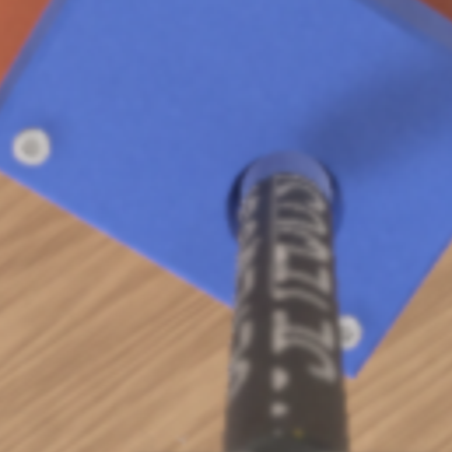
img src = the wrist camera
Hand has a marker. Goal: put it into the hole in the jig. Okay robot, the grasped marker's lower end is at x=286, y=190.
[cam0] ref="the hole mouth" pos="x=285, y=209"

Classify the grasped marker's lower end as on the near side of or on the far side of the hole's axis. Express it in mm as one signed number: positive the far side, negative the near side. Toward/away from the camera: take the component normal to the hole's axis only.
-4.0

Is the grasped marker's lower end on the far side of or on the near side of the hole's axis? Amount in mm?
Near side, 4.0 mm

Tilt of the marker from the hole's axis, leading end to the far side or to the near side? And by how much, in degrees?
Far side, 1 degree

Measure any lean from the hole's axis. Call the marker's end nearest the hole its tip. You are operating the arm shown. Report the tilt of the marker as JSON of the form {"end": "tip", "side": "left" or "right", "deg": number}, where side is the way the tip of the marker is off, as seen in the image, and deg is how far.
{"end": "tip", "side": "right", "deg": 3}

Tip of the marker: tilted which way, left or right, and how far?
3° to the right
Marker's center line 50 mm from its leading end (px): x=286, y=327
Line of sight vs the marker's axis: 16 degrees
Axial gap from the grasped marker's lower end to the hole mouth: 5.1 mm
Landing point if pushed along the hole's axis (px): x=283, y=179
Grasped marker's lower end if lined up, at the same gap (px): x=287, y=221
